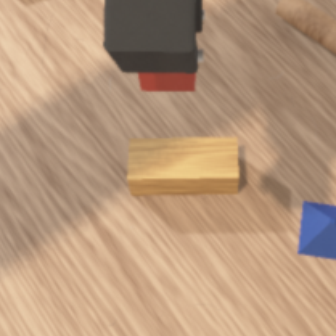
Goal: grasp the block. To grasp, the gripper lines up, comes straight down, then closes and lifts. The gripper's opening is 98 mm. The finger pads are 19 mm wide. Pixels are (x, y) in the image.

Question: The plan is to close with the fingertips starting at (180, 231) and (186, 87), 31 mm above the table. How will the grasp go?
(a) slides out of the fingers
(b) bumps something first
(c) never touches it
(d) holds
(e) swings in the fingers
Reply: c
